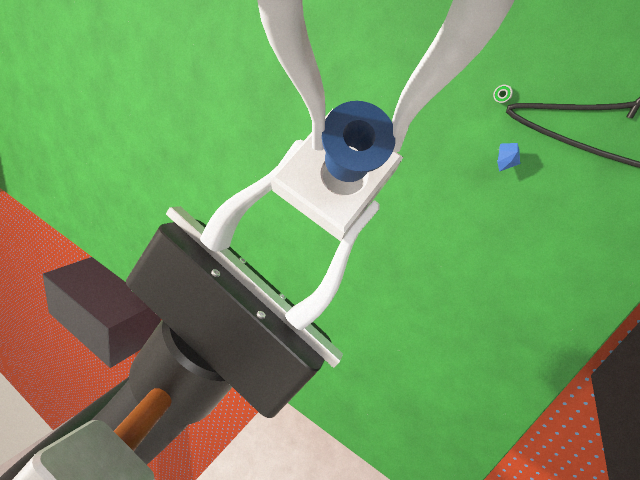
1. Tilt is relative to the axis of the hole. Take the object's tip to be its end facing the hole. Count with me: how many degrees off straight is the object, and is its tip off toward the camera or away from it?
6 degrees, away from the camera.
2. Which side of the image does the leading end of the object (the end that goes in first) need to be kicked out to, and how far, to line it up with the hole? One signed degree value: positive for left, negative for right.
-4°
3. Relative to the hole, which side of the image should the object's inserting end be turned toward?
Right
